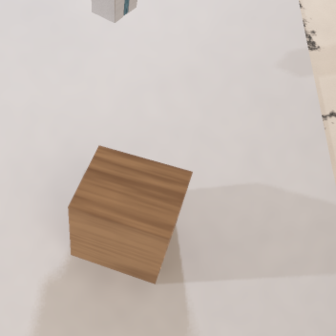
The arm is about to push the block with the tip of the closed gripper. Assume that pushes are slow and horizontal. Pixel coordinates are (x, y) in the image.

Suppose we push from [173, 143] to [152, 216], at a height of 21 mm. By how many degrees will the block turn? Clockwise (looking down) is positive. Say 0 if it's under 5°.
31

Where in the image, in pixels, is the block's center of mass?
[127, 216]

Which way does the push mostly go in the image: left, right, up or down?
down
